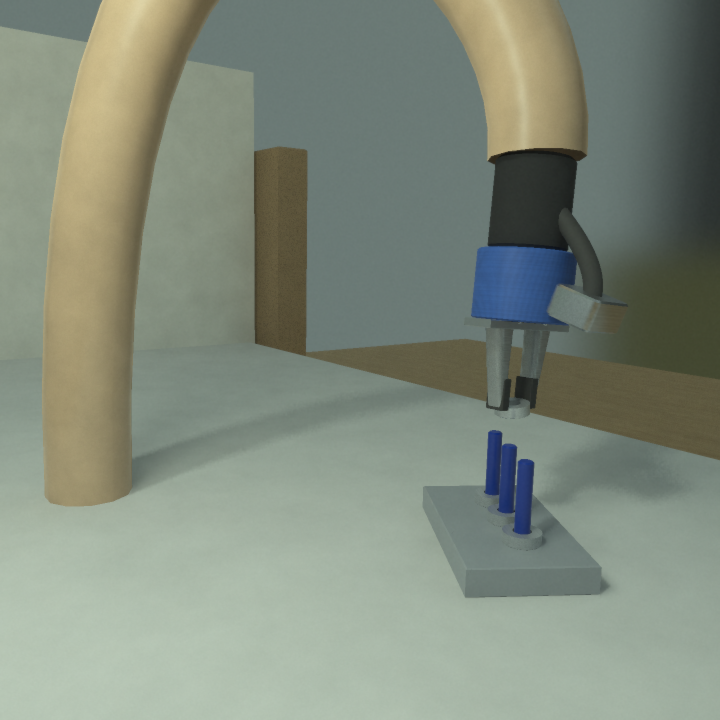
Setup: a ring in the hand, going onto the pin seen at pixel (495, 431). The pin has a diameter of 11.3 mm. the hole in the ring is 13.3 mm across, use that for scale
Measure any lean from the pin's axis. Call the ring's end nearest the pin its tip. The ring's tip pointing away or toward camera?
away
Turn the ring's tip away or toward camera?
toward
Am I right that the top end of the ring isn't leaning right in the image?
Yes
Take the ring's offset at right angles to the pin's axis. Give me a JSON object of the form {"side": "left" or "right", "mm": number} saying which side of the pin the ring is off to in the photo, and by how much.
{"side": "right", "mm": 12.1}
